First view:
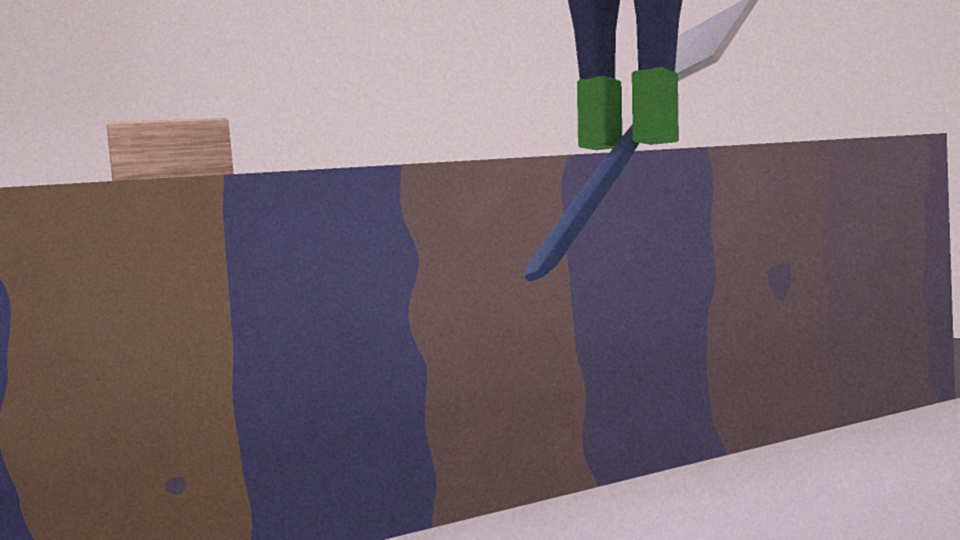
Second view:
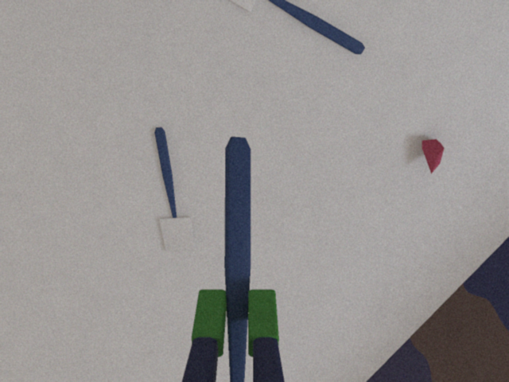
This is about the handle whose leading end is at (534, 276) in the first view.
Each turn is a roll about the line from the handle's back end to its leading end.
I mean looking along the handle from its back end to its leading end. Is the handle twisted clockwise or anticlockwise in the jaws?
clockwise

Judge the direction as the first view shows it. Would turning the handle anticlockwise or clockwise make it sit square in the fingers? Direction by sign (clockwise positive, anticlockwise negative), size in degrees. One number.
17.9

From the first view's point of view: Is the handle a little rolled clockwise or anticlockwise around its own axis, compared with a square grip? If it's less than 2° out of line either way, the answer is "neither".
anticlockwise
